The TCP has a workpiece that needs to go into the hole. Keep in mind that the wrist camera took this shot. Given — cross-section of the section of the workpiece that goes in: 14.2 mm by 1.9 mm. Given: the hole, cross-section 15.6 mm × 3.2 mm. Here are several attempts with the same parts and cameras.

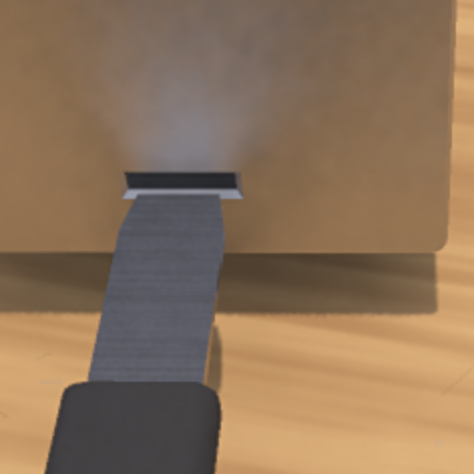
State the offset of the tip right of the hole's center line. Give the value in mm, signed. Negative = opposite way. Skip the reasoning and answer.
0.1
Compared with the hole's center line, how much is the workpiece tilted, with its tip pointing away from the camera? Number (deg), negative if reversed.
0
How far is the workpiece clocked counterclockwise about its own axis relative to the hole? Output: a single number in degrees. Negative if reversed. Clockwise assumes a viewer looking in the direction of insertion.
0
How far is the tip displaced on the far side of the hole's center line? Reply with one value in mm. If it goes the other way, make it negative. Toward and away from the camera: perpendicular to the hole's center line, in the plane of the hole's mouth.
0.0
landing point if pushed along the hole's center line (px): [180, 185]

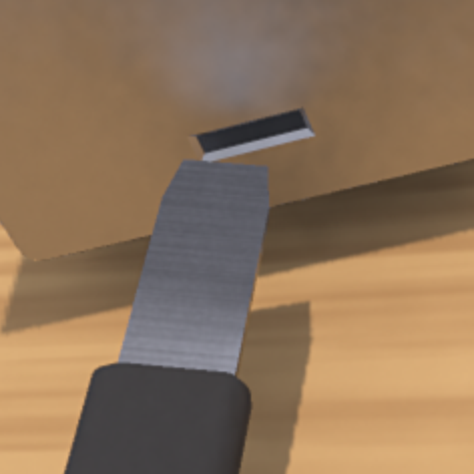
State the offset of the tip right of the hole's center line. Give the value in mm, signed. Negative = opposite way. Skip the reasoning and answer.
-2.9
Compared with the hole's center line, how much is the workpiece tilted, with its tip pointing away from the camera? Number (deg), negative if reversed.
-6
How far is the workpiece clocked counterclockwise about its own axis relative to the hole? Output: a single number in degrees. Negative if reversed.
-19
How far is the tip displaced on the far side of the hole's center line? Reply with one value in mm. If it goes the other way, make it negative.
-0.1
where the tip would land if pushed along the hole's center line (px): [230, 132]

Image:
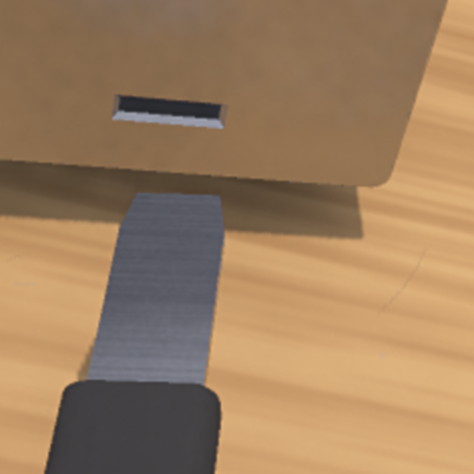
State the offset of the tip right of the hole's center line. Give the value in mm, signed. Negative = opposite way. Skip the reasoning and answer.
0.5
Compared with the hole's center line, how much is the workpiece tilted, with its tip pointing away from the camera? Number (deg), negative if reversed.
5
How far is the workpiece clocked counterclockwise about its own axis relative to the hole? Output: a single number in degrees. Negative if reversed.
11
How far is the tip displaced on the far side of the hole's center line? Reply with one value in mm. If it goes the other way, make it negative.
-6.5
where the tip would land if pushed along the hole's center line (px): [172, 78]

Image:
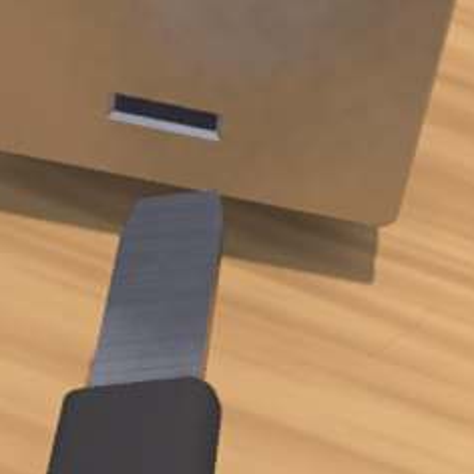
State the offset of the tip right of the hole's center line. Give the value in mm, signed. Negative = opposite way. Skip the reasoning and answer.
5.1
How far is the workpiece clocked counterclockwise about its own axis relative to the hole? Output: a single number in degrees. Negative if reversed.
21
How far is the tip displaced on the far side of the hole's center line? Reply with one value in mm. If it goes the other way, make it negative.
-2.4
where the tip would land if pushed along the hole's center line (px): [201, 115]

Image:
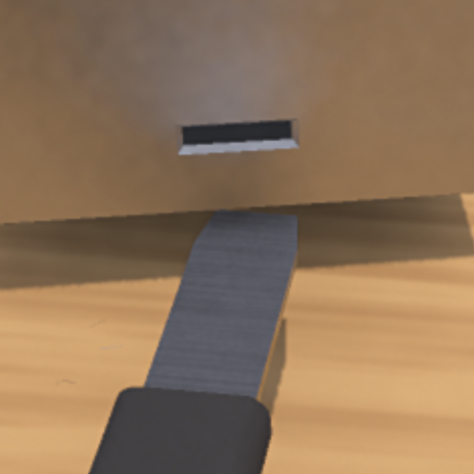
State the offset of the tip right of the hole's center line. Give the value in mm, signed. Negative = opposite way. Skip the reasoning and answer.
1.4
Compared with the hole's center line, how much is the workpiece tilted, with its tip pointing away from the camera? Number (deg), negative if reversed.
1
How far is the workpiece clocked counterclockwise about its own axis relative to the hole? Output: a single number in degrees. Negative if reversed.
2
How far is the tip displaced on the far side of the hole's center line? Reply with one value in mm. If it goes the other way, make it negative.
6.8
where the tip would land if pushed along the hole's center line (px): [252, 174]

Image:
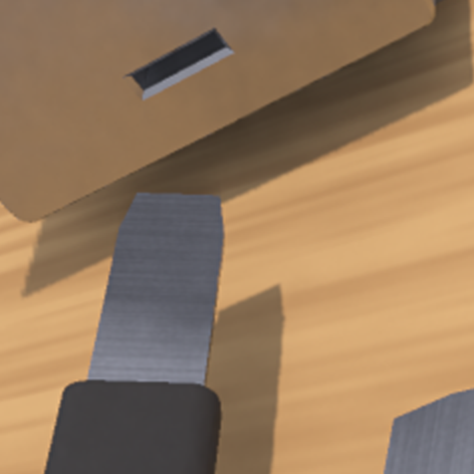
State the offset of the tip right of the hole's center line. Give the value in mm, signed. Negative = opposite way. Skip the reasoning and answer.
3.6
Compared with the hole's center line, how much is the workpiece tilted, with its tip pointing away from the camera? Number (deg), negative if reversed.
0
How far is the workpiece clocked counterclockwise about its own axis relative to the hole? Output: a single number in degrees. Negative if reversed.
-32
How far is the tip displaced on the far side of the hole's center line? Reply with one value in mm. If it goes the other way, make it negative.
3.2
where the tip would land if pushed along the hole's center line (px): [197, 87]

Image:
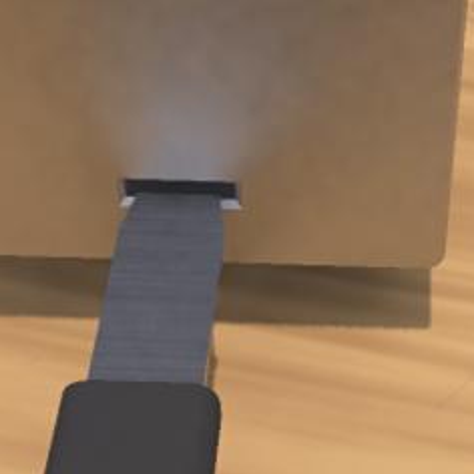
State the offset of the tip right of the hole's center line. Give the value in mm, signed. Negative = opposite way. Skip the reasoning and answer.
0.0
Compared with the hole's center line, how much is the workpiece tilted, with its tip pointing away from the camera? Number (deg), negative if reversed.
0
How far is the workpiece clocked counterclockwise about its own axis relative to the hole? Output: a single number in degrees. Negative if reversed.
0
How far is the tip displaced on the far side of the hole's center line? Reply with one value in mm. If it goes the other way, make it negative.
0.0
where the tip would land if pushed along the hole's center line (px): [179, 193]

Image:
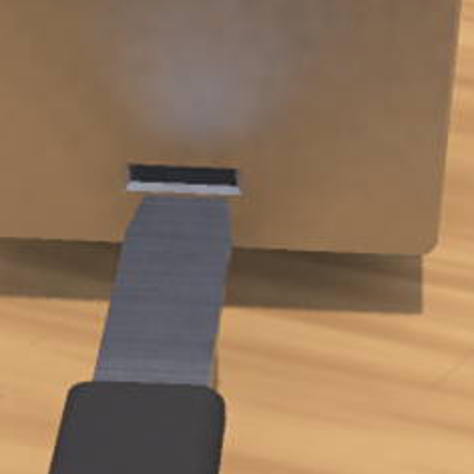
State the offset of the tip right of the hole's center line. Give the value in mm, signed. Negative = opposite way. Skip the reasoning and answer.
1.0
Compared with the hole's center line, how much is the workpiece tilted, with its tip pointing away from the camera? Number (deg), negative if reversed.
0
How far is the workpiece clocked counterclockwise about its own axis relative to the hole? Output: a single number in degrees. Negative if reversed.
1
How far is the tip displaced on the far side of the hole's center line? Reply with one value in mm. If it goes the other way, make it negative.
-3.1
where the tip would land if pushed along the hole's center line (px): [192, 164]
